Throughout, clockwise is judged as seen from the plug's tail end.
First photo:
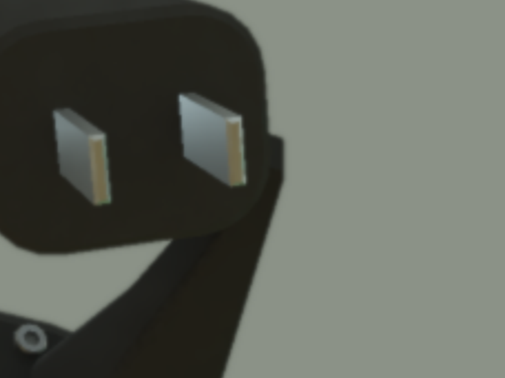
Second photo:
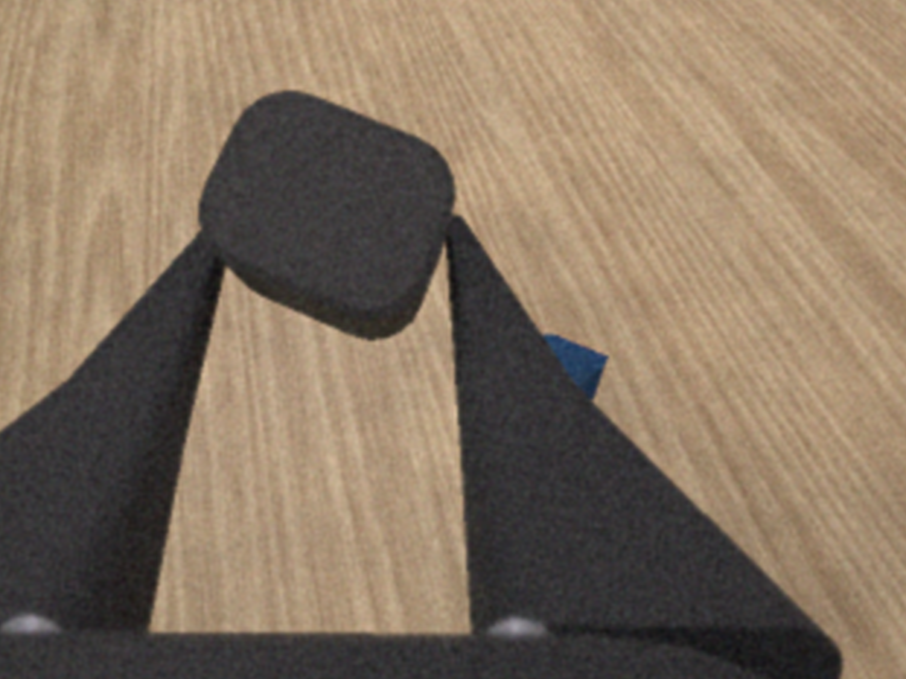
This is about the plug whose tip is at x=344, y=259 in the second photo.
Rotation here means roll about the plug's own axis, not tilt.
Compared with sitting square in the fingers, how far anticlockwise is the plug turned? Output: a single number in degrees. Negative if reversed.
-22
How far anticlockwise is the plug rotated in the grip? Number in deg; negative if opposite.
-22
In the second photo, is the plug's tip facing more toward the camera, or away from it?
away
